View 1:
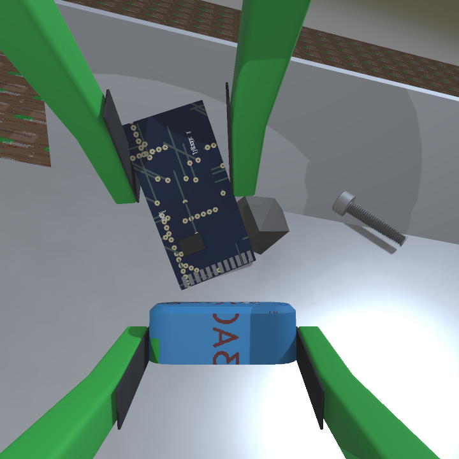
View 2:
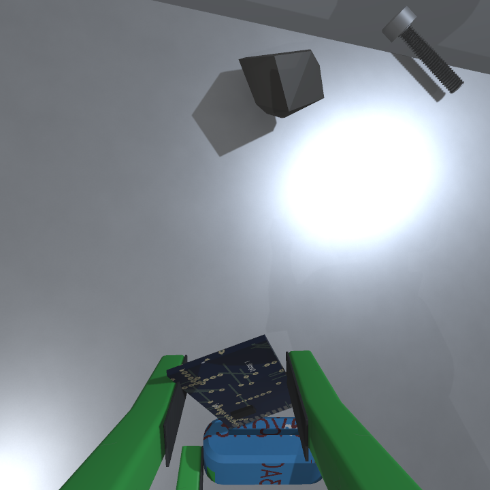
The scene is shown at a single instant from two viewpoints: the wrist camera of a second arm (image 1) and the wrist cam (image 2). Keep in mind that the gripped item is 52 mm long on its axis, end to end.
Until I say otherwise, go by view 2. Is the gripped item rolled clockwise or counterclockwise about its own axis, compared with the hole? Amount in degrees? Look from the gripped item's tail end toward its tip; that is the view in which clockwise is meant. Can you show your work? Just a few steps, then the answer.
Across its tip, its midline runs from (230, 426) to (301, 401)
Matched to the hole, that would run from (229, 419) to (303, 408)
So it's rolled about 10° counterclockwise
So: 10° counterclockwise
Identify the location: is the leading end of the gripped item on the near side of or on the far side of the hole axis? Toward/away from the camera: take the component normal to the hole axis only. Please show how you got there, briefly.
View 2: tip at (266, 414), hole at (266, 431)
View 1: tip at (218, 274), hole at (220, 303)
Let g be the gap along the axis, d the offset away from view 2's camera, and s the offset to the right in view 2
s ≈ -0.8 mm
In view 2 it looks 5.2 mm out along the axis: 0.52 g + 0.85 d = 5.2
In view 1 it looks 9.0 mm out along the axis: 0.99 g + 0.1 d - 0.02 s = 9.0
Solving: g = 9.0 mm, d = 0.6 mm
So: Far side
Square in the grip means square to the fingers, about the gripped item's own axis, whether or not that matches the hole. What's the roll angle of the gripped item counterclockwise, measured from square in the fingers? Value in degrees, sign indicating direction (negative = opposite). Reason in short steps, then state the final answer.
Across its tip, its midline runs from (230, 426) to (301, 401)
Square in the fingers, that would run from (229, 418) to (303, 410)
So it's rolled about 12° counterclockwise
So: 12
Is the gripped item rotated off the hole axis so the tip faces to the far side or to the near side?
Far side
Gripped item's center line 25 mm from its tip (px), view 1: (192, 200)
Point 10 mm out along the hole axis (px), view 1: (221, 271)
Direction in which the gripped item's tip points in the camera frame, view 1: [0.32, 0.92, 0.21]
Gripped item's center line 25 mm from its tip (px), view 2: (245, 390)
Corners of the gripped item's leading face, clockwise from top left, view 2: (230, 424), (301, 399), (302, 404), (231, 429)
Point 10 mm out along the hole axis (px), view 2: (268, 414)
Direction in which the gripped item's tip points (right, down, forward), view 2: [0.27, 0.59, 0.76]
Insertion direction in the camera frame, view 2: [-0.04, 0.82, 0.57]
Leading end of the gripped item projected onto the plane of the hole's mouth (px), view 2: (264, 429)
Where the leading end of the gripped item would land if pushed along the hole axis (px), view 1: (218, 303)
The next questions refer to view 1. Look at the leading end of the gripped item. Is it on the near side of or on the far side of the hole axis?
Far side
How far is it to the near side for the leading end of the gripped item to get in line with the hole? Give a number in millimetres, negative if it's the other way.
0.8
